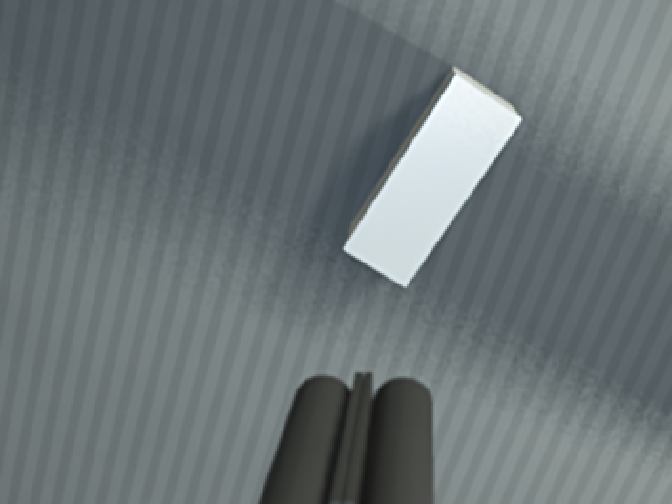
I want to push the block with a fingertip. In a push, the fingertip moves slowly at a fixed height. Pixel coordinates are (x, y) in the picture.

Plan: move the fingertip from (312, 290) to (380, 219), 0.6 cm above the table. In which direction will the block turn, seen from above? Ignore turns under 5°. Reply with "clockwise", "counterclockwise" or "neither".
neither
